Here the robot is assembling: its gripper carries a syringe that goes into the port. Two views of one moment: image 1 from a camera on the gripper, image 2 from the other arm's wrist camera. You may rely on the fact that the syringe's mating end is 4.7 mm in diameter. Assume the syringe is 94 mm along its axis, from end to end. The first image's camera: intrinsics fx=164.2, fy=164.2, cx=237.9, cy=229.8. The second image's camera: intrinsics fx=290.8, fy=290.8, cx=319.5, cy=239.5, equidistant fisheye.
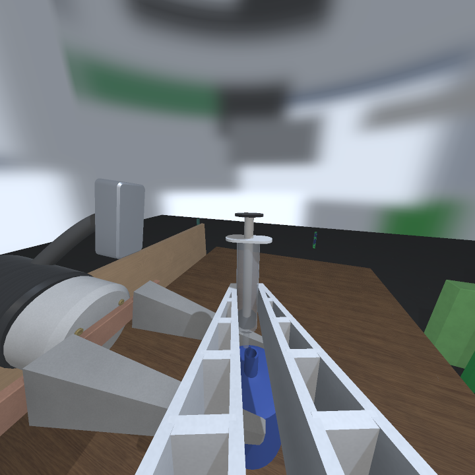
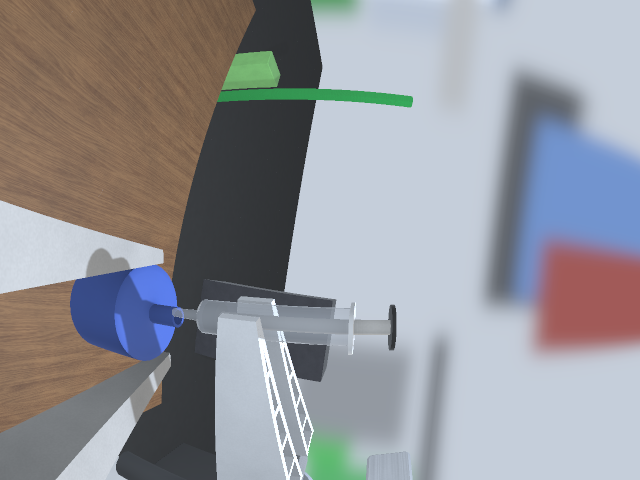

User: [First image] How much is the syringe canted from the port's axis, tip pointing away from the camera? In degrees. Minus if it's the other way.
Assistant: 0

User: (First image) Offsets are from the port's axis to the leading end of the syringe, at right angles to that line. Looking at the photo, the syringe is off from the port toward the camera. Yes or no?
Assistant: No
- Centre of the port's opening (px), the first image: (251, 352)
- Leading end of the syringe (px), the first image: (245, 346)
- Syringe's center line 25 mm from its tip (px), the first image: (246, 314)
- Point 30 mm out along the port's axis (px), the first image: (252, 313)
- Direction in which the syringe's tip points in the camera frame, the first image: [-0.01, 0.98, 0.18]
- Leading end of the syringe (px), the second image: (174, 312)
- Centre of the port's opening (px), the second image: (178, 317)
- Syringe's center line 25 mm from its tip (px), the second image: (221, 318)
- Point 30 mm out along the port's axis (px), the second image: (234, 324)
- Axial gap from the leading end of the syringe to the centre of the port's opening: 1.1 mm
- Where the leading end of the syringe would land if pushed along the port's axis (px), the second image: (172, 311)
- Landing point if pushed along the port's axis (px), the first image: (245, 347)
